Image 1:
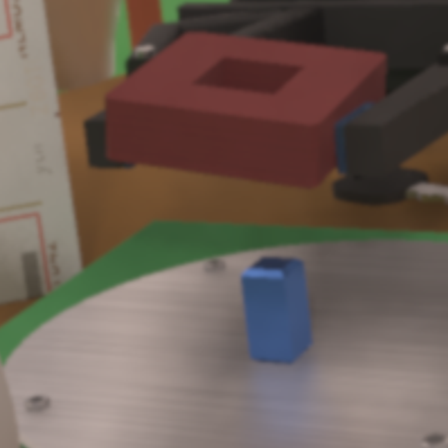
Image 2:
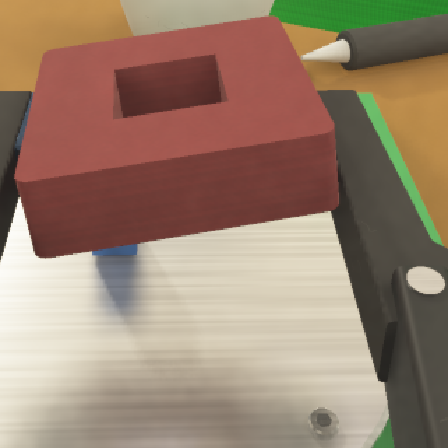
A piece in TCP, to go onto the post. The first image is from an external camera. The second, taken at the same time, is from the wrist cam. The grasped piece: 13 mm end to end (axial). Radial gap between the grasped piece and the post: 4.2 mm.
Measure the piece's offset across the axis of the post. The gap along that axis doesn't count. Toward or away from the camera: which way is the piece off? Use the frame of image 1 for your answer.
Away from the camera
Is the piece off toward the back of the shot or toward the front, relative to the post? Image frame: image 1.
Toward the back
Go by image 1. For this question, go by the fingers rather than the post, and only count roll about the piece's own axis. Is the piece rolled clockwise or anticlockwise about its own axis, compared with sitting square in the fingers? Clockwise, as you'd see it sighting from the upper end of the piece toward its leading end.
anticlockwise
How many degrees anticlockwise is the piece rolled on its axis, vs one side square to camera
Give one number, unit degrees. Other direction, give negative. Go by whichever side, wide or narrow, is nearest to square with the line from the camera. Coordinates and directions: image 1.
-21
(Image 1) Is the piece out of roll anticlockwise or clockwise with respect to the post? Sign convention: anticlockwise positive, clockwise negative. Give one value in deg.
+4
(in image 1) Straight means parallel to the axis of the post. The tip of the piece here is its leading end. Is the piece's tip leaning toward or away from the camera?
It's leaning away from the camera.
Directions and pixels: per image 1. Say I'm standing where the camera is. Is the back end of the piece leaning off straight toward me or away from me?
Toward
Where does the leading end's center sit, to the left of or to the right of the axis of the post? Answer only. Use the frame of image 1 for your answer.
left
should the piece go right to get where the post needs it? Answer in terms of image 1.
yes
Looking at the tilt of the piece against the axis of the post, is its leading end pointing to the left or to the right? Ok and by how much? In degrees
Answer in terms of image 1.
6° left
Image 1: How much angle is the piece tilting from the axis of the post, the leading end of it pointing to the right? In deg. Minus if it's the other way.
-6
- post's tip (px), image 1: (271,263)
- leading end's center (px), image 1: (248,136)
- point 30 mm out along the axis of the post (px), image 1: (255,116)
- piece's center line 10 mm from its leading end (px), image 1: (248,90)
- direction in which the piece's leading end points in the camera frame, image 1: [0.03, 0.91, 0.40]
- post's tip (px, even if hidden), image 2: (113,169)
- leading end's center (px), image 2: (178,153)
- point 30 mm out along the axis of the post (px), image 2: (108,38)
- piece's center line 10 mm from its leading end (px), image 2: (170,102)
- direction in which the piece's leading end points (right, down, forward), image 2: [0.12, 0.91, 0.38]
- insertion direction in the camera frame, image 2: [-0.02, 0.91, 0.42]
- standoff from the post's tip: 19.0 mm
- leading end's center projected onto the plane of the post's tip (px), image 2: (178,241)
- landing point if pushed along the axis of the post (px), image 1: (258,223)
